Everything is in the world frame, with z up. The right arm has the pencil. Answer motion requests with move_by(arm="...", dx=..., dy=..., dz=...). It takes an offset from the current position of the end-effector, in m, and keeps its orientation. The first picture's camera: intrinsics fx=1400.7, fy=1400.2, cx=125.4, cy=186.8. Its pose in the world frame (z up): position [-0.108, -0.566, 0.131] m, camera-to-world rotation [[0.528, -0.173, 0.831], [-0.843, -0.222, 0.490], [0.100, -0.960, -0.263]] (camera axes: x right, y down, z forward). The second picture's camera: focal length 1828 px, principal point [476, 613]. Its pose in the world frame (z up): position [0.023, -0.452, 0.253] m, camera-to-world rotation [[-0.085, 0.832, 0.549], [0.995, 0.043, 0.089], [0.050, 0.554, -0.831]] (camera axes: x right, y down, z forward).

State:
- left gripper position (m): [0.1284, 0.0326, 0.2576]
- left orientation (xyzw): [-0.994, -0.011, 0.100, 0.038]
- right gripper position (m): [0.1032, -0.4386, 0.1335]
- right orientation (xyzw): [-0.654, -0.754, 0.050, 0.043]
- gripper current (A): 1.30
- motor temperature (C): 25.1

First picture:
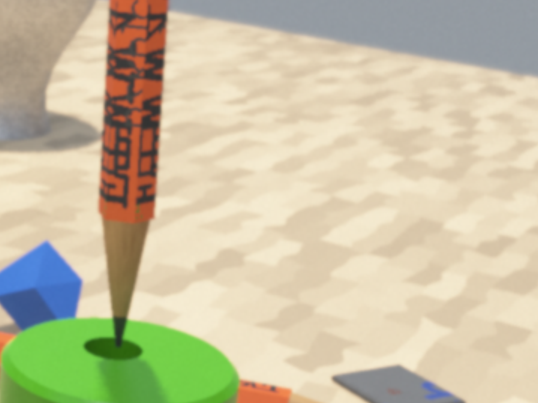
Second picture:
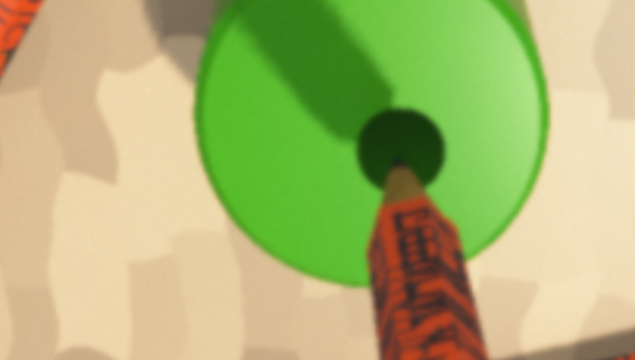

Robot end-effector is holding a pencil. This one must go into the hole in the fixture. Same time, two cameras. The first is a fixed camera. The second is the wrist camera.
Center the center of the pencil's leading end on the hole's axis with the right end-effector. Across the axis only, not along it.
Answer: move_by(arm="right", dx=-0.0012, dy=0.0003, dz=0.0000)
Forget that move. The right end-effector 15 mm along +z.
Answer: move_by(arm="right", dx=0.0000, dy=0.0000, dz=0.0150)
